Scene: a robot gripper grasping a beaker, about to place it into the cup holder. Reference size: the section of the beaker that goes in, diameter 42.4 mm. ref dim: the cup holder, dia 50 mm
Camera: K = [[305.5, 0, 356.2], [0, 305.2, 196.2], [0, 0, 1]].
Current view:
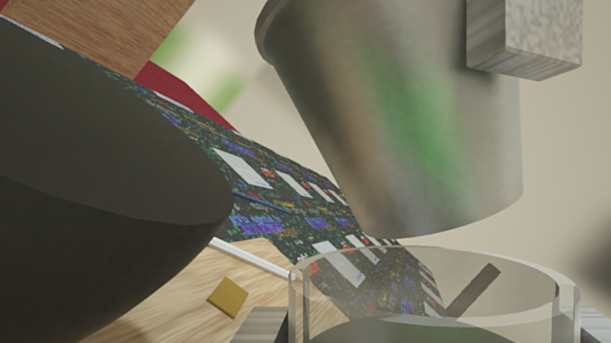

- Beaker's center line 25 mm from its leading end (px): (410, 116)
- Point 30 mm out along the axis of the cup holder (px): (421, 128)
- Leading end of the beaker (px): (436, 206)
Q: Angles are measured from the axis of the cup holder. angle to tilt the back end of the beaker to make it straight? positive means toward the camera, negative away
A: -12°
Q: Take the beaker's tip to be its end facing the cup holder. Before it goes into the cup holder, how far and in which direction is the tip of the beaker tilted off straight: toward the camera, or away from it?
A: 12° away from the camera
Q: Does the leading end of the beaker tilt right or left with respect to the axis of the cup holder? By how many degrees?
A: 16 degrees right
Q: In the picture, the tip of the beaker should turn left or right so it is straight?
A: left
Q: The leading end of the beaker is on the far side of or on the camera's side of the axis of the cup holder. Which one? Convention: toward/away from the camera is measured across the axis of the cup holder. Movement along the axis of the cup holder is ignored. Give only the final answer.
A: Far side
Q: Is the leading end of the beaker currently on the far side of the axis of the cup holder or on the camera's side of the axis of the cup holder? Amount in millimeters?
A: 19 mm to the far side
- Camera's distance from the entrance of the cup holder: 6.9 cm
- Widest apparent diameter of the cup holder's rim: 257 px
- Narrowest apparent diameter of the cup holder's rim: 68 px
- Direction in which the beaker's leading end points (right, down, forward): [0.31, 0.94, 0.15]
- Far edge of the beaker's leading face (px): (431, 191)
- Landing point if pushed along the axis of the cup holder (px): (436, 252)
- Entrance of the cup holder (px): (420, 268)
